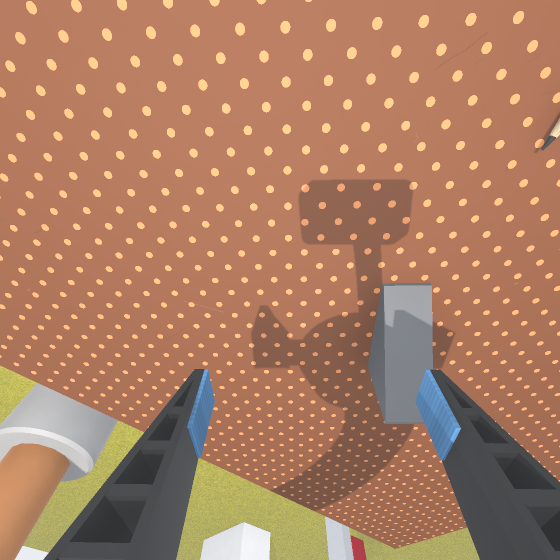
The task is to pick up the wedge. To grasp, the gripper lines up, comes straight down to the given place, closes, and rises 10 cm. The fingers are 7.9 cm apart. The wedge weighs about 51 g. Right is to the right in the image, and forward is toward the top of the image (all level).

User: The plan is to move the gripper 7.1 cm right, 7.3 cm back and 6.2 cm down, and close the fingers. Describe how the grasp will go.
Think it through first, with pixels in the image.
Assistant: Open fingertips: (346, 382) and (462, 382)
Their height above the table: 2.2 cm
Way in: clear.
The fingers overlap it by 2.6 cm from their tips.
Width at the pads: 2.9 cm
Once gripped, the pads press on it head-on.
Weight: about 51 g
Center of mass: (400, 356), 2.1 cm horizontally from the middle of where it's gripped
The pads can hold that.
Answer: It's held firmly, and lifts cleanly.

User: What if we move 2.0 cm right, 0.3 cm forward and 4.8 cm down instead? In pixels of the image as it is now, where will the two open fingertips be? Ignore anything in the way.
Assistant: (270, 305) and (424, 304)

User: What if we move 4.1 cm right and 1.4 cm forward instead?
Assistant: (322, 360) and (549, 361)

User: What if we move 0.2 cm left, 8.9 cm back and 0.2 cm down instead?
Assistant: (229, 490) and (374, 491)

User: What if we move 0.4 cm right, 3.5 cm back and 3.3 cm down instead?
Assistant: (240, 377) and (386, 377)
